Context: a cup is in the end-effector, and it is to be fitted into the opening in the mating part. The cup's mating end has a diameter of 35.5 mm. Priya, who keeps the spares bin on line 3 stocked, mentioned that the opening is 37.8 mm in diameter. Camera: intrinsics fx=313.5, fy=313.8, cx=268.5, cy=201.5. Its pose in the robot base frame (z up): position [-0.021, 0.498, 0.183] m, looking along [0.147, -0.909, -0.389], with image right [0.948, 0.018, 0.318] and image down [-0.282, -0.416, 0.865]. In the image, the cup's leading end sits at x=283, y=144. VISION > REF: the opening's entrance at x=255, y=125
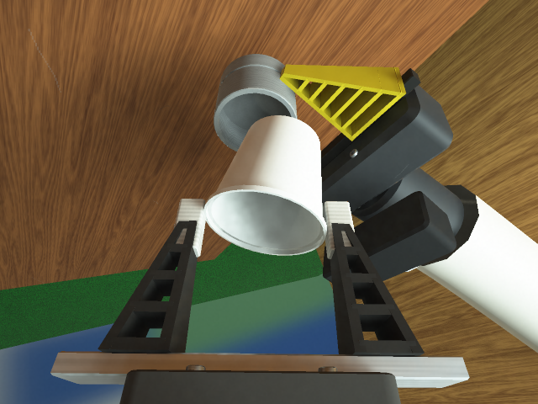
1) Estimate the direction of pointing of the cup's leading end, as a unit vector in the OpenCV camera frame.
[0.19, -0.81, 0.55]
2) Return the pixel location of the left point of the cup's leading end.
x=246, y=139
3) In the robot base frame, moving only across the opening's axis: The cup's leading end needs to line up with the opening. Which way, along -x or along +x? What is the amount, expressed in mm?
13.0 mm -x
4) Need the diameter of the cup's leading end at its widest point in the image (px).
74
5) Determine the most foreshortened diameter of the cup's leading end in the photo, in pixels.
53
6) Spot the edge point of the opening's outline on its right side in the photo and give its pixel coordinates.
x=292, y=126
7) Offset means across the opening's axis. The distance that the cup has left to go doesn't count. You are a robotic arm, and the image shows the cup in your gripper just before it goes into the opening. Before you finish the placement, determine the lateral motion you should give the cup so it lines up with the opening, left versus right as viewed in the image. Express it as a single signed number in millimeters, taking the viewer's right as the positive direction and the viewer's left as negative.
-13.7 mm
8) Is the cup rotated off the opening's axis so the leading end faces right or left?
Right
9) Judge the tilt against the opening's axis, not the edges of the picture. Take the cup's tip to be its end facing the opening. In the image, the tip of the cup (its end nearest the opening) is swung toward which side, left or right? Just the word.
right
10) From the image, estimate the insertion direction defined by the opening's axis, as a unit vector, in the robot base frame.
[0.32, -0.23, -0.92]
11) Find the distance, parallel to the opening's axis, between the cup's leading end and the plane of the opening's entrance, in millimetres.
15.0 mm
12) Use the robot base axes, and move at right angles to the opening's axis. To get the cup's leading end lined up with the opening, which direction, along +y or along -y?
-y
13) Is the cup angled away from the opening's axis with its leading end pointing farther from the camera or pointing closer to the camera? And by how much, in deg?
4° closer
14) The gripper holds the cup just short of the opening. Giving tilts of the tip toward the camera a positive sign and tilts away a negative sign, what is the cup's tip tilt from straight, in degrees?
+4°
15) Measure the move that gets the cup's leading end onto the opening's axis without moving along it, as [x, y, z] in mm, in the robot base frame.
[-13.0, -1.0, -4.2]
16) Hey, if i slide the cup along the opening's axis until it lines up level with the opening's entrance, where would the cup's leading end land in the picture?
x=282, y=124
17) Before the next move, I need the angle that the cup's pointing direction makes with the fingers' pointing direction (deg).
11
